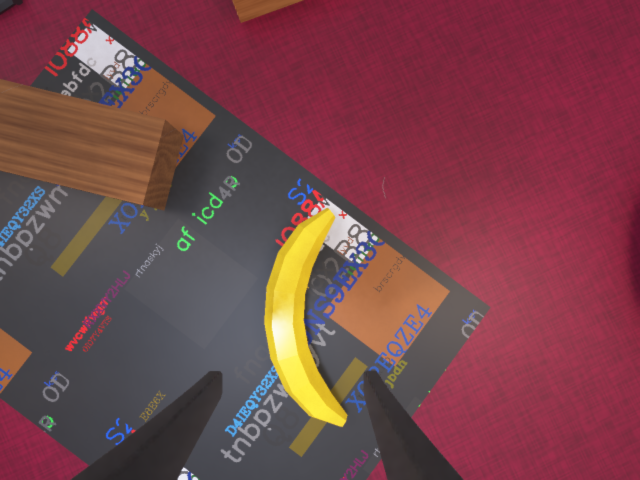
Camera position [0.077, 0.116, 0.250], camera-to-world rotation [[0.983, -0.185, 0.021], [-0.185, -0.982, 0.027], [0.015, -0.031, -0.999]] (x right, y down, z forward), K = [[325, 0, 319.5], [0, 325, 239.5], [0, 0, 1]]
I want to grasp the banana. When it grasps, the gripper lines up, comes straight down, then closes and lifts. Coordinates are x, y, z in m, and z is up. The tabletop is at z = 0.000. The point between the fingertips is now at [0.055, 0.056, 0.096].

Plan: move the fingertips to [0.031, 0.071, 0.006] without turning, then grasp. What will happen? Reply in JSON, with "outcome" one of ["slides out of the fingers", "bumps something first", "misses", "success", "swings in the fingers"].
{"outcome": "success"}

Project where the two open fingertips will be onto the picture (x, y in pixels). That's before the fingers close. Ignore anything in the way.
[221, 320] and [310, 320]

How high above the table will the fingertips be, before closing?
0.006 m
